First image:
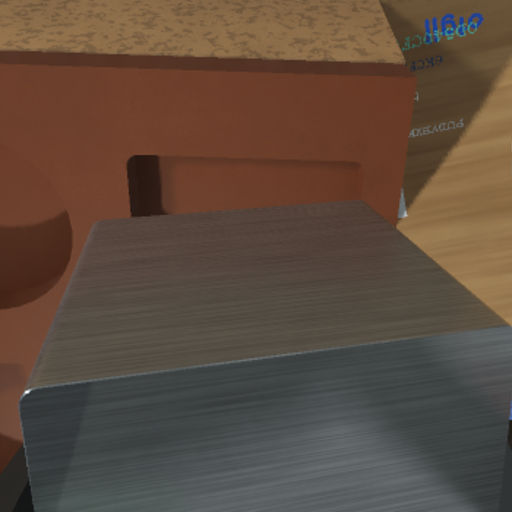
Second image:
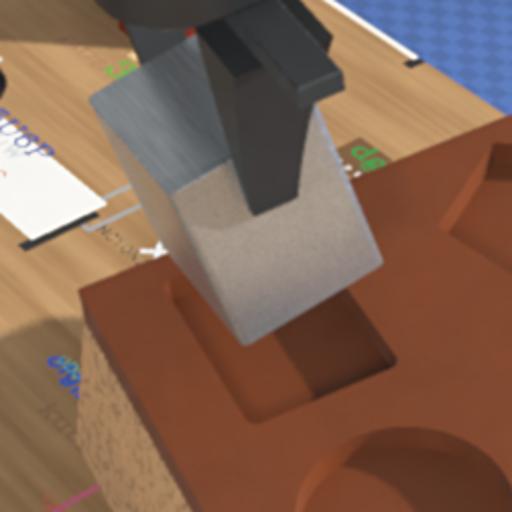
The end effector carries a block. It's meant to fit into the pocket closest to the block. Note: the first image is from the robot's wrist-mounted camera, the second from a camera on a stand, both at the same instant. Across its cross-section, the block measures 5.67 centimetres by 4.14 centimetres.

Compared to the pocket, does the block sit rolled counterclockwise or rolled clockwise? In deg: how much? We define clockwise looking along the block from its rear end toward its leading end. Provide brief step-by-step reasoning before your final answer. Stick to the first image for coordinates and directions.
Across its leading end, its midline runs from (100, 317) to (366, 287)
Matched to the pocket, that would run from (100, 313) to (365, 291)
So it's rolled about 2° counterclockwise
Answer: counterclockwise, 2°

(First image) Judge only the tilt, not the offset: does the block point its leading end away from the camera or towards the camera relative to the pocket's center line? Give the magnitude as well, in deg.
away, 11°

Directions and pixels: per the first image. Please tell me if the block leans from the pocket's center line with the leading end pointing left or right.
left
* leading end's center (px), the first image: (239, 301)
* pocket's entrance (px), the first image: (245, 234)
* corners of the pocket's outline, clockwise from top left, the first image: (125, 154), (365, 161), (350, 305), (138, 299)
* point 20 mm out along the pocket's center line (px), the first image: (240, 281)
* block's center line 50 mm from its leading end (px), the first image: (290, 500)
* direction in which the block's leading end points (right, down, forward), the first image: [-0.19, -0.23, 0.95]
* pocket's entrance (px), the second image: (277, 322)
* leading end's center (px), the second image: (267, 251)
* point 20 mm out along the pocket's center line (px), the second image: (269, 271)
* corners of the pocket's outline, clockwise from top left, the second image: (160, 282), (301, 225), (401, 363), (250, 427)
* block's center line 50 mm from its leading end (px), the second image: (199, 105)
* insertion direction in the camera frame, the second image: [0.17, 0.72, 0.67]
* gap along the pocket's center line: 26.9 mm
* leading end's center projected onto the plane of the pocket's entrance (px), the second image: (277, 320)
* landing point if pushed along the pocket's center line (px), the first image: (246, 235)
